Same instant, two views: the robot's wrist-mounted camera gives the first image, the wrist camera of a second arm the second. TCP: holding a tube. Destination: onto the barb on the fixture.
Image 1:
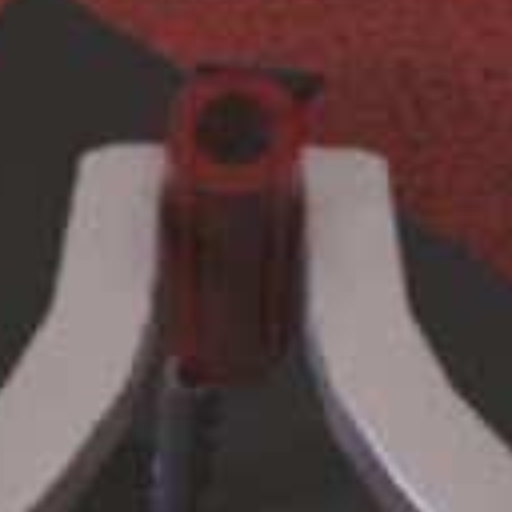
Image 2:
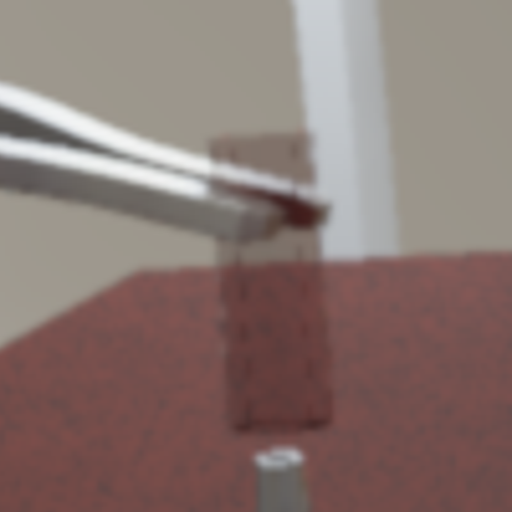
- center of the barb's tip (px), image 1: (192, 370)
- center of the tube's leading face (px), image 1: (230, 329)
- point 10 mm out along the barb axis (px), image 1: (196, 315)
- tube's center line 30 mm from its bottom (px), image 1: (234, 138)
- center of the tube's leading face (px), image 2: (281, 425)
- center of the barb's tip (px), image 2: (279, 458)
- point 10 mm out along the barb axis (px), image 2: (272, 367)
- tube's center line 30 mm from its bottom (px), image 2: (261, 145)
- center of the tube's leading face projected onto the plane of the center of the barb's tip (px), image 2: (284, 464)
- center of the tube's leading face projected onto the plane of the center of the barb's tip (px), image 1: (228, 352)

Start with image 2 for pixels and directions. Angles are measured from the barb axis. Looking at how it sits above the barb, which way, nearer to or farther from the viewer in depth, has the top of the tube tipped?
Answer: Away from the viewer

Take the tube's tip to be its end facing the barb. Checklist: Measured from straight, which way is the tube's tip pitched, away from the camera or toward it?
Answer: The tip is pitched 2.6° toward the camera.

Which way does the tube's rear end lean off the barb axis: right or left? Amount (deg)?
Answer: right, 0.8°

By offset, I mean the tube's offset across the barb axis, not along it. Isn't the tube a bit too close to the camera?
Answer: Yes

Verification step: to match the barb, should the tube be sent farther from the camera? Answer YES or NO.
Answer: YES

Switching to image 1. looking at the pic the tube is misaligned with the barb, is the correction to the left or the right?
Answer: to the left

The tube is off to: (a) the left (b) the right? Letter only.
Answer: b
